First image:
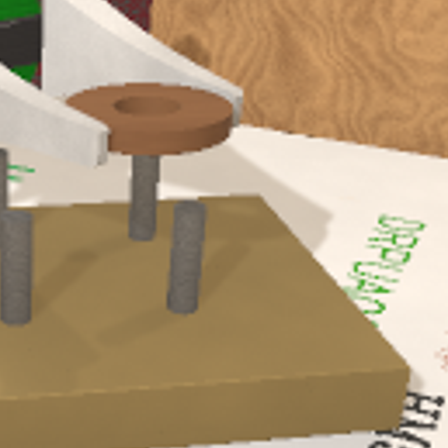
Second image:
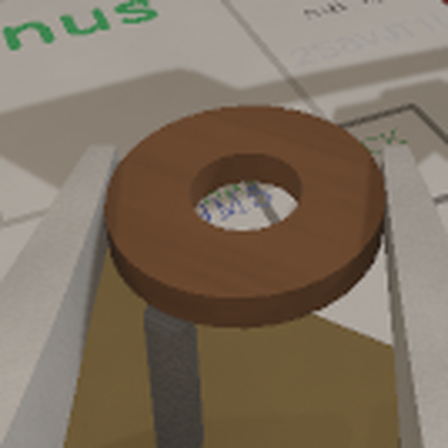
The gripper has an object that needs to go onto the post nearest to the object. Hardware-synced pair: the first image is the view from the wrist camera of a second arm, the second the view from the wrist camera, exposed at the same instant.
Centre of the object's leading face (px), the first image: [146, 128]
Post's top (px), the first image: [190, 206]
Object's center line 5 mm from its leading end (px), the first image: [147, 112]
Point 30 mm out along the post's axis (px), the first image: [198, 118]
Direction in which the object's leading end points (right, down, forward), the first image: [0.02, 0.90, 0.44]
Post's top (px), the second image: [169, 313]
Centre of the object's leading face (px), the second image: [247, 219]
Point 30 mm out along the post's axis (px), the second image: [159, 196]
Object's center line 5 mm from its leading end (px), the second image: [246, 199]
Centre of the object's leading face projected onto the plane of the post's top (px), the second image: [251, 332]
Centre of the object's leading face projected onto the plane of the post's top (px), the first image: [141, 213]
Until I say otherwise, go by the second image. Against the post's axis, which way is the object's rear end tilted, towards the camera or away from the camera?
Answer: Towards
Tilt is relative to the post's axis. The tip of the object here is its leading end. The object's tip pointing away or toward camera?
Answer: away
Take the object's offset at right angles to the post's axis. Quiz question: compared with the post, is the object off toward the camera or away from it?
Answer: Toward it
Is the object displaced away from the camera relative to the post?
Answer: No
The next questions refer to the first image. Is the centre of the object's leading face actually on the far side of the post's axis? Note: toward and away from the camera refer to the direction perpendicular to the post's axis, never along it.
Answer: No
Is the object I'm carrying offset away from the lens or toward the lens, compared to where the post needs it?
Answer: It's offset toward the lens.
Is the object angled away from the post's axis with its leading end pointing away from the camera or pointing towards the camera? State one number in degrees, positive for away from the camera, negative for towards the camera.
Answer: -2
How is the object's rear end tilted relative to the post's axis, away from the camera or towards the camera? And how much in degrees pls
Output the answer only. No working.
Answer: 2 degrees away
